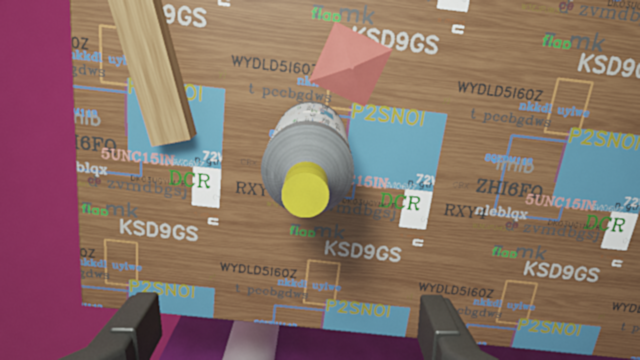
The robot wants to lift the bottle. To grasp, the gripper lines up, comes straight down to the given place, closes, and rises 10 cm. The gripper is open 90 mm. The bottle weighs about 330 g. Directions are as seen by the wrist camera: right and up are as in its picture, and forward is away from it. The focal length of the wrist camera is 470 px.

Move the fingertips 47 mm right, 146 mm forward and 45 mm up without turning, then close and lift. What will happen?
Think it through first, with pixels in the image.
Open fingertips: (306, 183) and (443, 184)
Their height above the table: 145 mm
Way in: a finger hits the bottle at (304, 212).
Answer: A finger hits the bottle on the way in.

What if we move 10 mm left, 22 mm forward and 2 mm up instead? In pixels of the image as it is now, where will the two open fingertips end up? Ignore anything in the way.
(154, 292) and (381, 294)

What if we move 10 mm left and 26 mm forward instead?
(157, 296) and (380, 297)
